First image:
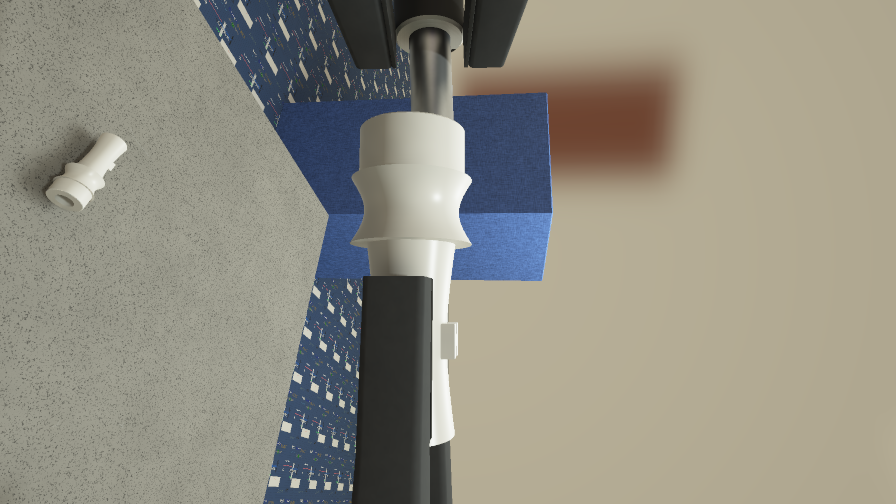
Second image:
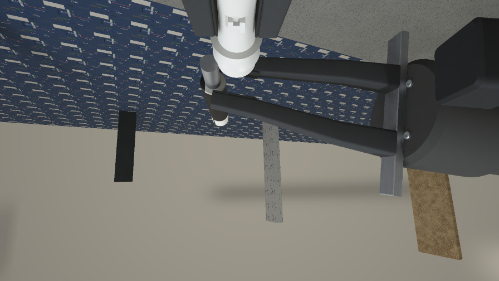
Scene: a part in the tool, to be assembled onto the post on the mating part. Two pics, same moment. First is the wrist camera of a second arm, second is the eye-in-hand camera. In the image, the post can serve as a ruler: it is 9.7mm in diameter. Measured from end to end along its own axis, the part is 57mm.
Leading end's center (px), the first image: (412, 131)
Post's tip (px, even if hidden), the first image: (433, 152)
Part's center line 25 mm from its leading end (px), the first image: (411, 258)
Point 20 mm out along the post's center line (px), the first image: (436, 239)
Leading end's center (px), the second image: (236, 59)
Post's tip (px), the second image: (209, 63)
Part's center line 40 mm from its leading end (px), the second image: (236, 7)
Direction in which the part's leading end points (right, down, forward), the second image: [-0.05, 0.17, 0.98]
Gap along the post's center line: 1 mm
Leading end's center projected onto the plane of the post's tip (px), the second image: (236, 60)
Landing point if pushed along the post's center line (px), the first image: (412, 128)

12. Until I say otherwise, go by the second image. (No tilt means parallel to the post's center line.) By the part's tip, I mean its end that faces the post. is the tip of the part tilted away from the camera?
no

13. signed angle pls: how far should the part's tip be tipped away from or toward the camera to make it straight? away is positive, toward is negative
+2.5°

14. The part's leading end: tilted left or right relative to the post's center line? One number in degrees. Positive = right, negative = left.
0.7

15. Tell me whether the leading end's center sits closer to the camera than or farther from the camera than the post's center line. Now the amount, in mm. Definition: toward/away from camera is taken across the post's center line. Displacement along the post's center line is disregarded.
Farther, 1 mm
